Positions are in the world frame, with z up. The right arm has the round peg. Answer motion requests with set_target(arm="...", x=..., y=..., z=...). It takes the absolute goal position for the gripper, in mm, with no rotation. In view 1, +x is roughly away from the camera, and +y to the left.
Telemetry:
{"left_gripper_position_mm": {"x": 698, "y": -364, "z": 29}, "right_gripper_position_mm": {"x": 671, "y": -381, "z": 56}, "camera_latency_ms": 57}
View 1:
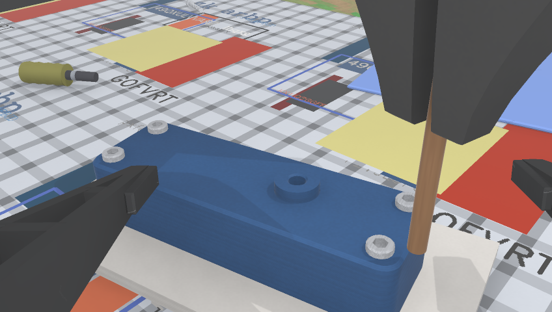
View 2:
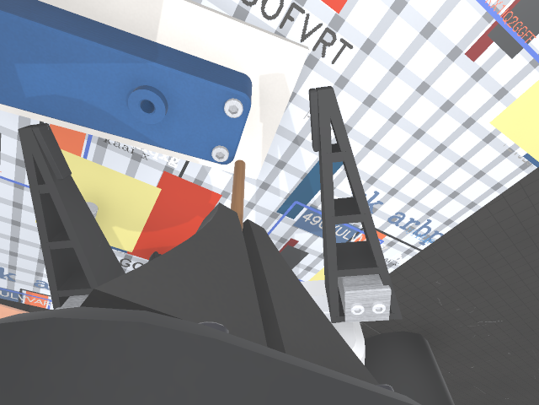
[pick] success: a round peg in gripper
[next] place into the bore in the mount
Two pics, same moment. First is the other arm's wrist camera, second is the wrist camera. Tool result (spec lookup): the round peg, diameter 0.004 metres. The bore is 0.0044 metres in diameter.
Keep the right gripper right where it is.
set_target(arm="right", x=671, y=-381, z=56)
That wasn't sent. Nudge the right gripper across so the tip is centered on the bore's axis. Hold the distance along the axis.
set_target(arm="right", x=697, y=-356, z=56)
